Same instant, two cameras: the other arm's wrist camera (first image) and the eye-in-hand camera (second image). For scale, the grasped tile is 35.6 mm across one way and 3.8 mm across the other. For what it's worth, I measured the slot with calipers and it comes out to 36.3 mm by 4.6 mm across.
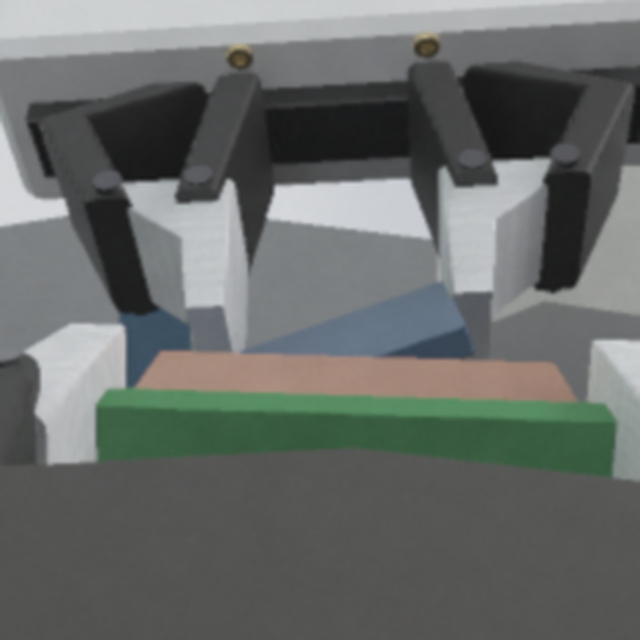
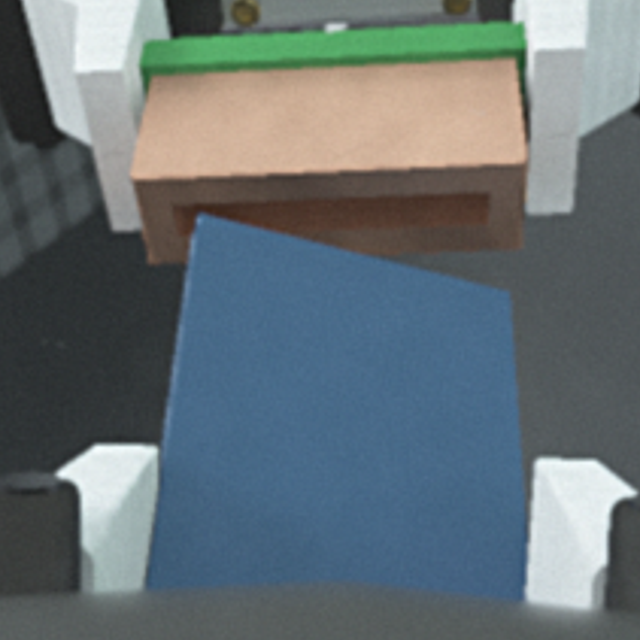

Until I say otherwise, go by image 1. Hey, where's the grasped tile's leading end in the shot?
[333, 387]
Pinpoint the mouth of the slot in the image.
[355, 409]
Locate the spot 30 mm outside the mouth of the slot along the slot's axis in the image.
[357, 347]
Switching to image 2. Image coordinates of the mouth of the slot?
[330, 214]
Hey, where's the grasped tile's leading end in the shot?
[353, 264]
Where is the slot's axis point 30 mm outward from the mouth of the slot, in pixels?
[321, 398]
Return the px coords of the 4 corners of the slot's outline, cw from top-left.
[171, 204], [489, 191], [488, 224], [177, 236]
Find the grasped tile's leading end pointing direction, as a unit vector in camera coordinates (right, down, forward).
[0.03, -0.80, 0.60]
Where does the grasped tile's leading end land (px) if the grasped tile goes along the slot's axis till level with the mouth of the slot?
[355, 213]
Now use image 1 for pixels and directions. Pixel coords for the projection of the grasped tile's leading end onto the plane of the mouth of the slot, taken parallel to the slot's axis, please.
[331, 408]
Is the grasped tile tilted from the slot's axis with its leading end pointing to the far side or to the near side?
Near side
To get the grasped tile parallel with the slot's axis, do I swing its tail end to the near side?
Yes
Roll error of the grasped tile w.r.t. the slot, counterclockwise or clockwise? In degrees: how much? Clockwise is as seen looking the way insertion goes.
Clockwise, 21°
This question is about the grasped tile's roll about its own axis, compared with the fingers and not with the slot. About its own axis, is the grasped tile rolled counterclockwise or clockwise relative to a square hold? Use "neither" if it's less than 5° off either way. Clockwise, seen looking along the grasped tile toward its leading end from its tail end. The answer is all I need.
Clockwise
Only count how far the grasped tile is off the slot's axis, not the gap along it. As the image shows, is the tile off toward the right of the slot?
No
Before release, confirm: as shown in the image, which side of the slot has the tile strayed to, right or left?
Left
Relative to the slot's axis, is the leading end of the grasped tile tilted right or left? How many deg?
Left, 1°
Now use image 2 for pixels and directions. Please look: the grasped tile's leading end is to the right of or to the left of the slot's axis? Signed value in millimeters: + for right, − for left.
3
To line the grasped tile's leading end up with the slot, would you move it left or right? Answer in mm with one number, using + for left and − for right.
3
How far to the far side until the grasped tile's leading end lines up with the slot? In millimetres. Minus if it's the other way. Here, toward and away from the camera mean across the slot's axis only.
0
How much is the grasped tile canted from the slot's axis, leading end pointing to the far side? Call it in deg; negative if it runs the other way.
-4
